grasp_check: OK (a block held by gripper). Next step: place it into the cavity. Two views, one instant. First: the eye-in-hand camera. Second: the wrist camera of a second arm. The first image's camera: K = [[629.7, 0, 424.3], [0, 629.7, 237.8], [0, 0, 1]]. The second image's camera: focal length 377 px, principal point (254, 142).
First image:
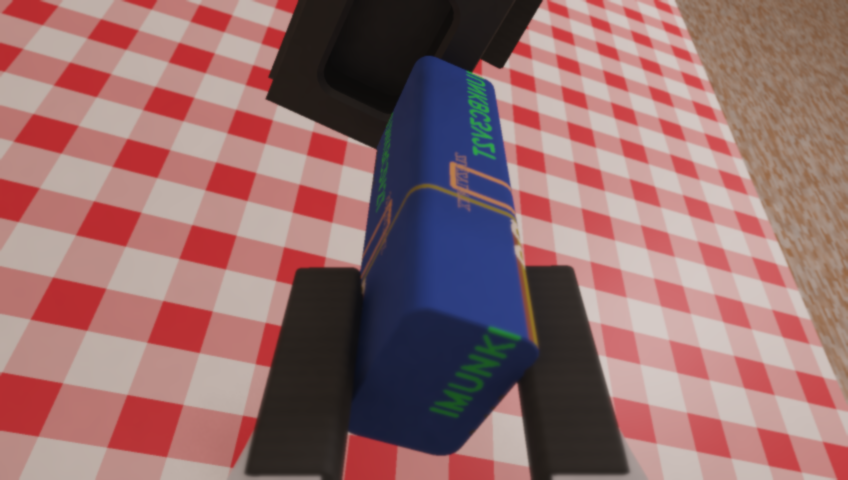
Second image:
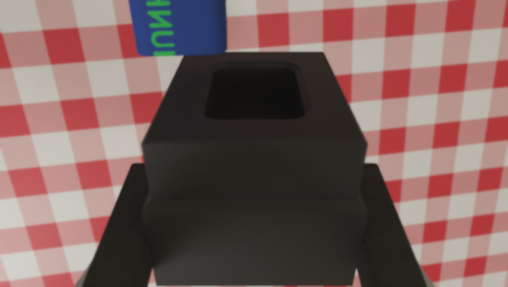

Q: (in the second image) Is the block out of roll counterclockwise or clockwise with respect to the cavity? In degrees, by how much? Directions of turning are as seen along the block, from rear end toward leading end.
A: counterclockwise, 4°

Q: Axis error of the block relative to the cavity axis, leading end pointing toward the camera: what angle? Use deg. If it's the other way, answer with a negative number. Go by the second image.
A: 2

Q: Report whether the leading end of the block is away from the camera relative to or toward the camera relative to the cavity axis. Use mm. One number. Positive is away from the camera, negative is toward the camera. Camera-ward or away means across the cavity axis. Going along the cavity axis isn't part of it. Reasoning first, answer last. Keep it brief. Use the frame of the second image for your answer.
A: The second image: leading end at (187, 38), cavity at (254, 85)
The first image: leading end at (433, 122), cavity at (386, 47)
Let g be the gap along the axis, d the offset away from the second image's camera, and s the offset to the right in the second image
s ≈ -12.5 mm
In the second image it looks 9.2 mm out along the axis: 0.92 g + 0.39 d + 0.04 s = 9.2
In the first image it looks 11.6 mm out along the axis: 0.35 g + 0.92 d - 0.19 s = 11.6
Solving: g = 7.5 mm, d = 7.2 mm
So: 7.2

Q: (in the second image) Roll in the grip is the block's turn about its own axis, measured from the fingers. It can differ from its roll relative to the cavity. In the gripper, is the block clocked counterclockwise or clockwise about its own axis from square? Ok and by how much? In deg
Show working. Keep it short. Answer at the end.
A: Across its leading end, its midline runs from (146, 39) to (227, 36)
Square in the fingers, that would run from (147, 43) to (223, 32)
So it's rolled about 25° clockwise
So: clockwise, 25°
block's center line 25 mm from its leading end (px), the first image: (433, 199)
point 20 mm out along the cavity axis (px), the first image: (379, 93)
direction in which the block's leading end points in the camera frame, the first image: [0.01, -0.63, 0.78]
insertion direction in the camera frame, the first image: [0.01, -0.60, 0.80]
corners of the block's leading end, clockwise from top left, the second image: (156, 25), (227, 23), (227, 54), (134, 57)
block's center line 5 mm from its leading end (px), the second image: (184, 11)
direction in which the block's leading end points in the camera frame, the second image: [0.01, 0.87, 0.50]
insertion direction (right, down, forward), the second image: [0.00, 0.85, 0.53]
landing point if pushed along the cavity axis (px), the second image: (190, 73)
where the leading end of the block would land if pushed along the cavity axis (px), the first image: (433, 104)

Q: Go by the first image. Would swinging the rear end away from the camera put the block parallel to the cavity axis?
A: no

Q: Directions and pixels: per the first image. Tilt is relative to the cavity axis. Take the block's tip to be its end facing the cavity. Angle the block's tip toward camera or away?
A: away
